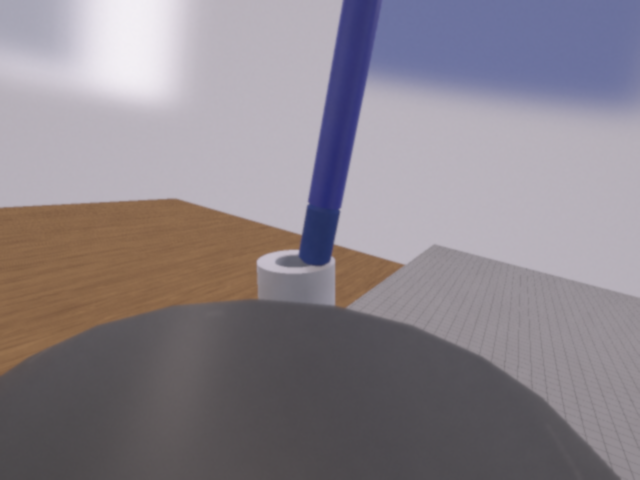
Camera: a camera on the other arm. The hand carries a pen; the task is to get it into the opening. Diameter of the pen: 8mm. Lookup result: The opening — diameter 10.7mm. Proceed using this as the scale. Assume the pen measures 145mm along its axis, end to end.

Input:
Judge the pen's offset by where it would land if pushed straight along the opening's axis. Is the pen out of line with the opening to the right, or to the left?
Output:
right

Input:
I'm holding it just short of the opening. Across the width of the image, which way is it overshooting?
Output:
To the right.

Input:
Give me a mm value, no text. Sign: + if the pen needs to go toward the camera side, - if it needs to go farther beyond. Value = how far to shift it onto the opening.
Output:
-3.2

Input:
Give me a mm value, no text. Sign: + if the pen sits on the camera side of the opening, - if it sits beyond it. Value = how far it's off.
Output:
3.2

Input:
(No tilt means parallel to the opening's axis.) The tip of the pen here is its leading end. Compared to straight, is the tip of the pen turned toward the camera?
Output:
No

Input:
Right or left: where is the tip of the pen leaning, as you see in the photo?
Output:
left
